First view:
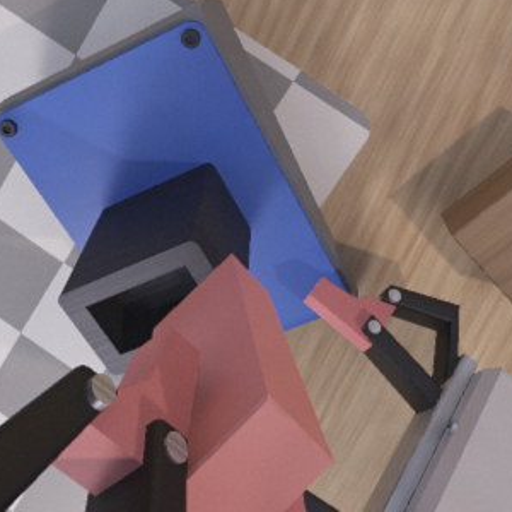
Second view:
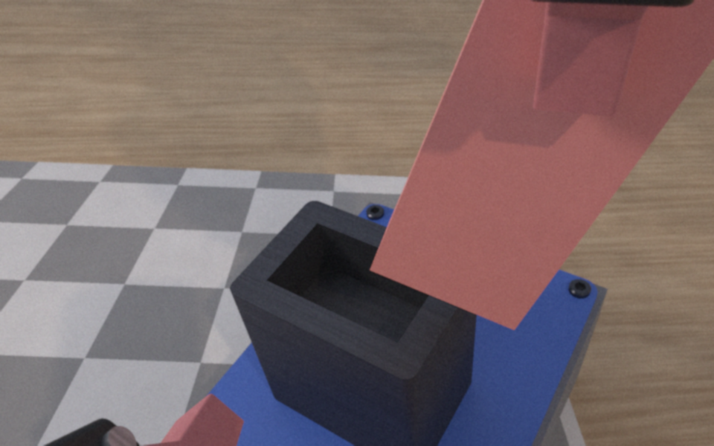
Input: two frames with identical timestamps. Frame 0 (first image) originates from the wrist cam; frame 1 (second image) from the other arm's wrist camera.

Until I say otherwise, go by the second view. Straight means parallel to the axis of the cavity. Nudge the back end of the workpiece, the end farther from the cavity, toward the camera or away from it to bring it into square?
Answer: Toward the camera
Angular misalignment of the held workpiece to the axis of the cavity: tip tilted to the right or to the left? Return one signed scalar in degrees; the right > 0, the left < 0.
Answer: -21.1
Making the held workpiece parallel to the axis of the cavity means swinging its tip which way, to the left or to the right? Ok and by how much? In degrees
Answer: right, 21.1 degrees
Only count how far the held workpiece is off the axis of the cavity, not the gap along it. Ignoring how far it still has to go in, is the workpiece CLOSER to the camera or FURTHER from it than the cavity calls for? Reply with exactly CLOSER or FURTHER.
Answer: CLOSER
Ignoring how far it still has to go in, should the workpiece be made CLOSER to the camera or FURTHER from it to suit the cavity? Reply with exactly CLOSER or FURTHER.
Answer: FURTHER
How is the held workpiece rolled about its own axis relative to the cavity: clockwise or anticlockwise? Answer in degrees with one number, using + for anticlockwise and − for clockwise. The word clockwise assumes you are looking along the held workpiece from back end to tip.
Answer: 15.5
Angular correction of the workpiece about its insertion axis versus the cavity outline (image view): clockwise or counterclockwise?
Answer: clockwise
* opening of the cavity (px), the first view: (151, 311)
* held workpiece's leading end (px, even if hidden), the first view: (211, 309)
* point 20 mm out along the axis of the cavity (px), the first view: (138, 360)
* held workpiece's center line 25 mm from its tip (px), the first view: (215, 346)
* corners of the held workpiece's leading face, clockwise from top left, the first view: (156, 327), (231, 255), (265, 290), (191, 362)
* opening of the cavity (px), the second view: (353, 277)
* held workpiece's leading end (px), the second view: (447, 275)
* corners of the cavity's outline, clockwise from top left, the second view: (317, 223), (443, 273), (397, 342), (266, 280)
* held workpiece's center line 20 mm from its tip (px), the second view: (486, 204)
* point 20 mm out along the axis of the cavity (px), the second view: (343, 217)
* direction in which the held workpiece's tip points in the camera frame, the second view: [-0.27, 0.71, 0.65]
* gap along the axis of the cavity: 12.3 mm
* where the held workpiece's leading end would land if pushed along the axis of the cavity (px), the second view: (446, 311)
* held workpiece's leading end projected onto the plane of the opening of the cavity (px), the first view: (215, 281)
